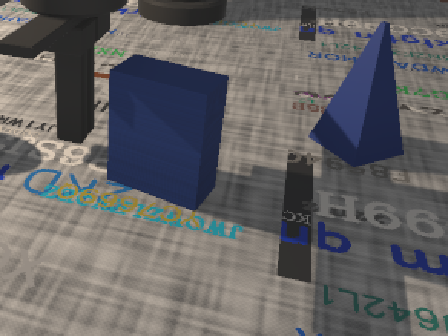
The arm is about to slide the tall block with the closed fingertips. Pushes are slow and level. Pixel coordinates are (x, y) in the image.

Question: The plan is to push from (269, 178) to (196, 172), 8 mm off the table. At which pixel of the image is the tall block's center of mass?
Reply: (164, 130)

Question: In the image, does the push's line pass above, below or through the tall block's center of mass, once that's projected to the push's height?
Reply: Through it

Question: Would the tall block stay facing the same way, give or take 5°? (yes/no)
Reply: yes
